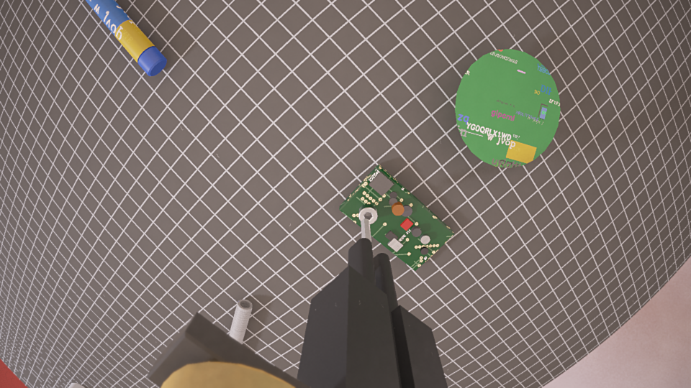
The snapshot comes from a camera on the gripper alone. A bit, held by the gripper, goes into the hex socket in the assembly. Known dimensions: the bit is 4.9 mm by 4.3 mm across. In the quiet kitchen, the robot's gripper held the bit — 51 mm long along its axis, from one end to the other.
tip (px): (365, 222)
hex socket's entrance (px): (368, 216)
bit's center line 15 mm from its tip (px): (366, 233)
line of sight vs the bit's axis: 24 degrees
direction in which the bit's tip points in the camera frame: [0.02, -0.33, 0.94]
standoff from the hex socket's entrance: 12.4 mm
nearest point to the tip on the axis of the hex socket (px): (369, 224)
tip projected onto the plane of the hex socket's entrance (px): (364, 213)

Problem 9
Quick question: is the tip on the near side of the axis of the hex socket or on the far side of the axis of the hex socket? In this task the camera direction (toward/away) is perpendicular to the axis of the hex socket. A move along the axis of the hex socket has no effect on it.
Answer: near side

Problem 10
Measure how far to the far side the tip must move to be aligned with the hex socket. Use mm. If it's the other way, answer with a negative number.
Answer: 2.0

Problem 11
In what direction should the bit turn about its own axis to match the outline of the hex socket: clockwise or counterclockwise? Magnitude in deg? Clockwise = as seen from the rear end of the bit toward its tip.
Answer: Can't tell exactly from this view: somewhere between 24 degrees clockwise and 7 degrees counterclockwise. A closer look or another angle would help.
